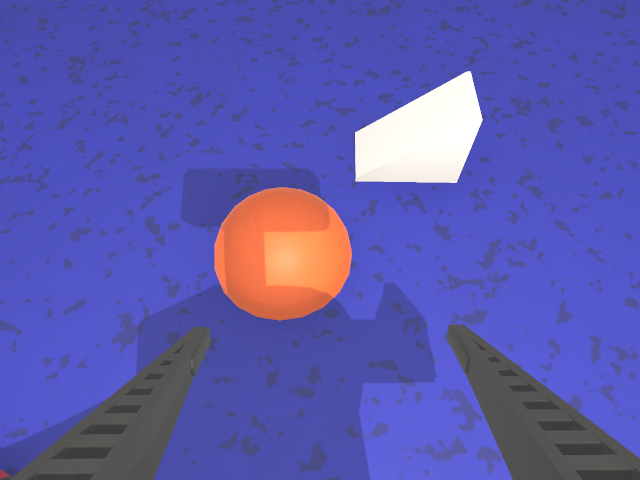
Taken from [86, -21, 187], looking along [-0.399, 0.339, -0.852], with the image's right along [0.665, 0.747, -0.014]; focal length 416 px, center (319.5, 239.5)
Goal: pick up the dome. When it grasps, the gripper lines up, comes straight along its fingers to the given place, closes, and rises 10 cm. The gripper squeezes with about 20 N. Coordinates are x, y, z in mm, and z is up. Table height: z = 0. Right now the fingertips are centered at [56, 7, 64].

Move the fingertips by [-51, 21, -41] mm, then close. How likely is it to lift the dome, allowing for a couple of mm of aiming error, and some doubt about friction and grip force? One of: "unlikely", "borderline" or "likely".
unlikely

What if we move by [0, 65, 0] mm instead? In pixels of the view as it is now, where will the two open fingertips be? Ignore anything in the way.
[362, 216] and [565, 213]

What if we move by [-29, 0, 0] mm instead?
[161, 271] and [378, 269]

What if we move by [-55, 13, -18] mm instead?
[170, 229] and [348, 227]

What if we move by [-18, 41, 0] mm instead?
[278, 223] and [482, 221]

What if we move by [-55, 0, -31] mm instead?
[154, 264] and [326, 262]

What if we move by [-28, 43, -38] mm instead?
[276, 254] and [438, 252]

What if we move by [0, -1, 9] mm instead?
[200, 325] and [453, 322]
